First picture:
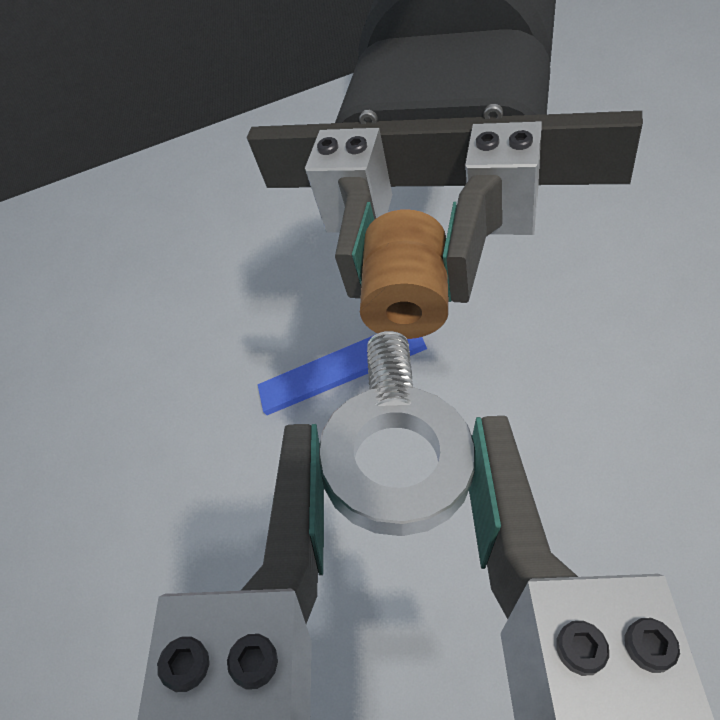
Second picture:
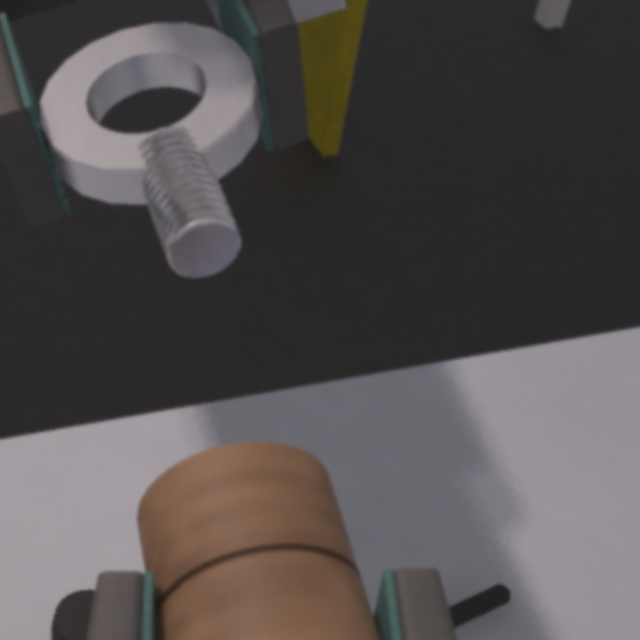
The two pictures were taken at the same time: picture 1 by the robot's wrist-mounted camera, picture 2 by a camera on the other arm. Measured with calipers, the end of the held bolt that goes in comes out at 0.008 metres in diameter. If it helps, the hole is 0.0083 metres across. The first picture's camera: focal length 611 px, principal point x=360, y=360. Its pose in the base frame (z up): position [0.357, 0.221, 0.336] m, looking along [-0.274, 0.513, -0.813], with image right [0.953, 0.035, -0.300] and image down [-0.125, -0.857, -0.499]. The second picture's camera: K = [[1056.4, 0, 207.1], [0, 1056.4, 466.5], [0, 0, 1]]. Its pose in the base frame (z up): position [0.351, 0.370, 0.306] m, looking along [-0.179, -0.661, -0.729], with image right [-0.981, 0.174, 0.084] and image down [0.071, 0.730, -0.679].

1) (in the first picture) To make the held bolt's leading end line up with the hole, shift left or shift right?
Right

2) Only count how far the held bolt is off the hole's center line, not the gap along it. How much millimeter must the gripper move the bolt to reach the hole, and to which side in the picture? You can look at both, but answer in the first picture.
3 mm to the right

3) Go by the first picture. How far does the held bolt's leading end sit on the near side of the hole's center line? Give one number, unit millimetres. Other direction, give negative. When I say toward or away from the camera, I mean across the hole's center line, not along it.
+16

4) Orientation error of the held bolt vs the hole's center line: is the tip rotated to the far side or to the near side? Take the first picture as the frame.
Far side

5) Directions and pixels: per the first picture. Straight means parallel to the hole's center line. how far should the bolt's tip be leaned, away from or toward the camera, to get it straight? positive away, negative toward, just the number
-5°

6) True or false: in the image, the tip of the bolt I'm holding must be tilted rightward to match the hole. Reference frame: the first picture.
True

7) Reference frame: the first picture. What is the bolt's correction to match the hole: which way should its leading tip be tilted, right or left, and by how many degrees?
Right, 5 degrees
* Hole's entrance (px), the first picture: x=403, y=313
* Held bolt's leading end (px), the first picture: x=387, y=344
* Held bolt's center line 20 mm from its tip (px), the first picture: x=394, y=435
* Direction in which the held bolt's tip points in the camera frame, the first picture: [-0.03, -0.78, 0.63]
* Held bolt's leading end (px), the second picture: x=205, y=250
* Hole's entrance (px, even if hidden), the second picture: x=235, y=506
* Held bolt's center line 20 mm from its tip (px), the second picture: x=158, y=130
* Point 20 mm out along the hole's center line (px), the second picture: x=202, y=367
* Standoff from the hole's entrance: 20 mm
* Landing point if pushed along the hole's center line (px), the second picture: x=242, y=396
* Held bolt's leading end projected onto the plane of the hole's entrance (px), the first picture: x=390, y=263

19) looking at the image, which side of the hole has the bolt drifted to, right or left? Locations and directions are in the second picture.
right

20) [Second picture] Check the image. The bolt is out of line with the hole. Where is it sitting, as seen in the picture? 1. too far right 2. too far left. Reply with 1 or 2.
1

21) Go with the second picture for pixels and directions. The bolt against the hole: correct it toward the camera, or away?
away

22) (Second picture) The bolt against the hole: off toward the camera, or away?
toward the camera
